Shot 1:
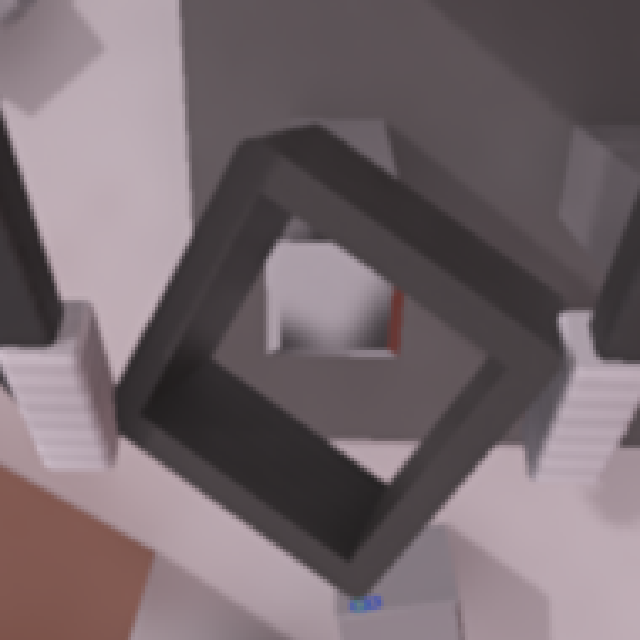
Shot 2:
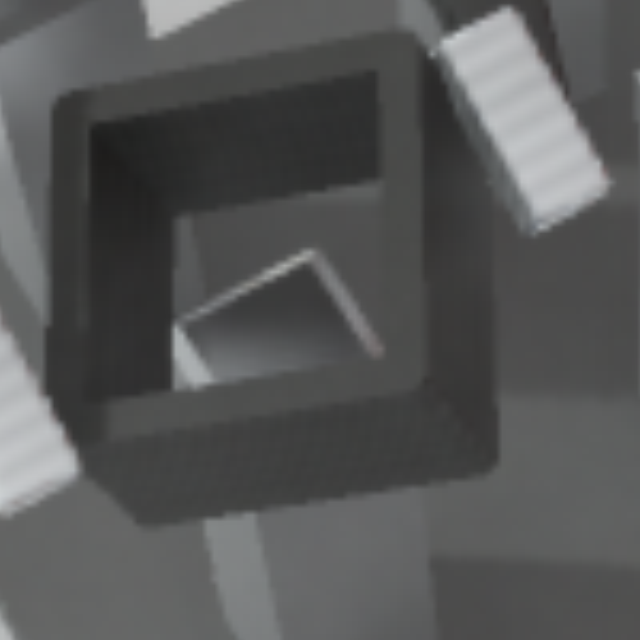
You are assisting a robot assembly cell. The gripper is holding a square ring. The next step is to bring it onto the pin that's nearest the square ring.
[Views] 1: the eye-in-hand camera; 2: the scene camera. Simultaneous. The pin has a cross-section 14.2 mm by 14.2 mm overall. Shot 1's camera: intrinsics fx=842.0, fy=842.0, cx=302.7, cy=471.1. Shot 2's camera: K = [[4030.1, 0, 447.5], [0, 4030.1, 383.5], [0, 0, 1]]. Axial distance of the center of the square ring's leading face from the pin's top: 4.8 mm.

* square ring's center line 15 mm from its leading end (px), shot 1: x=313, y=387
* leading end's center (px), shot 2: x=313, y=326
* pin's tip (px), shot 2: x=279, y=348
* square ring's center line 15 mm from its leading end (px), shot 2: x=239, y=244
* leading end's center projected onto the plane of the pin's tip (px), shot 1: x=355, y=317
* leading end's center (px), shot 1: x=356, y=336
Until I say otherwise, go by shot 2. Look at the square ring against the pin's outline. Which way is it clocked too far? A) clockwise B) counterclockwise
A
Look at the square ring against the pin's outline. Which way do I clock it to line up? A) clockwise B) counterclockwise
B
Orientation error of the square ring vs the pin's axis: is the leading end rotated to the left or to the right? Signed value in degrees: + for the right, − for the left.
17
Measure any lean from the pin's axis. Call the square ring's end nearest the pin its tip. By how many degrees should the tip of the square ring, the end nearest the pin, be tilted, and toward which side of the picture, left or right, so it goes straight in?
17° to the left
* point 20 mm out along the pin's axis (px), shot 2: x=256, y=221
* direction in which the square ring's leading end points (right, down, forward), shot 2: [0.33, 0.39, 0.86]
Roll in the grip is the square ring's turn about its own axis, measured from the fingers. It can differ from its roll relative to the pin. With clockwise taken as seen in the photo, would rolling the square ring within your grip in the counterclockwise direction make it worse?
No
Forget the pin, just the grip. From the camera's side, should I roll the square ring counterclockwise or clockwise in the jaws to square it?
counterclockwise
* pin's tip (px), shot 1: x=335, y=297
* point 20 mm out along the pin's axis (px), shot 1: x=335, y=386
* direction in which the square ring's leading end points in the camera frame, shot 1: [0.30, -0.42, 0.86]
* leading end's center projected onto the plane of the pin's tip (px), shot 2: x=318, y=356
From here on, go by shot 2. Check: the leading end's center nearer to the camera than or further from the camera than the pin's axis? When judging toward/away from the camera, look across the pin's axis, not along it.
nearer
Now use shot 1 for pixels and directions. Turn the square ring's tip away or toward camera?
toward
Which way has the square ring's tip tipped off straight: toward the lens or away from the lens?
Away from the lens, by 7°.
